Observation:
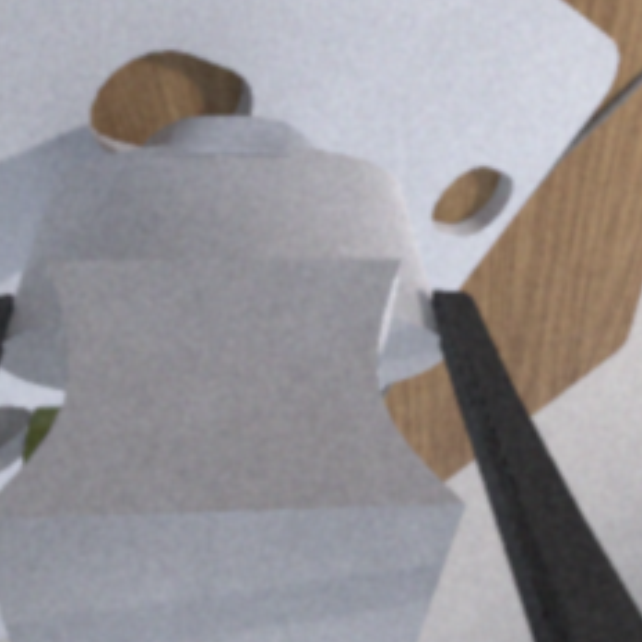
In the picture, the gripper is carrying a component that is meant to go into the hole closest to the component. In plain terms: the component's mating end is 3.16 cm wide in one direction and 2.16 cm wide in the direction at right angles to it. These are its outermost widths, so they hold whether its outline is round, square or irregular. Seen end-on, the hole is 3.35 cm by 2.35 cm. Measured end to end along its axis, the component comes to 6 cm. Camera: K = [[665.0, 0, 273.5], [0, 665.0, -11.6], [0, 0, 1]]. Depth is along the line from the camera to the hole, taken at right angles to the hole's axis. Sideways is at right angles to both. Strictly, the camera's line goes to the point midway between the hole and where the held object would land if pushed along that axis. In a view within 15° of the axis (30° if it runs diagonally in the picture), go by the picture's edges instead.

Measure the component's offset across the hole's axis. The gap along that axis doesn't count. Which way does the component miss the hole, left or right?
right
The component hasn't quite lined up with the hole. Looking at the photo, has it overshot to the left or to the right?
It has overshot to the right.
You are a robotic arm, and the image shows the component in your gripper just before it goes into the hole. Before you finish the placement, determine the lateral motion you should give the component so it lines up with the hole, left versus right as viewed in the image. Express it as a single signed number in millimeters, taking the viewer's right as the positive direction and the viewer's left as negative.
-3.1 mm
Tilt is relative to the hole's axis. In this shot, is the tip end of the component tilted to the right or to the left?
It's tilted to the right.
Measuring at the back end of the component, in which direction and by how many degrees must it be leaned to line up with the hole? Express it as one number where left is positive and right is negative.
-22.9°
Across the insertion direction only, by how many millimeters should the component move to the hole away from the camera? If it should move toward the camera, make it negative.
-4.7 mm
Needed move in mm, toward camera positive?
4.7 mm
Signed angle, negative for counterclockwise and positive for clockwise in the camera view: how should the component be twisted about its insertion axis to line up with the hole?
35.0°
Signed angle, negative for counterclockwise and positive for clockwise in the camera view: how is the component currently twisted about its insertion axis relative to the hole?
-35.0°
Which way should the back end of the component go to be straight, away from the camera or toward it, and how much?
Away from the camera, 10.3 degrees.
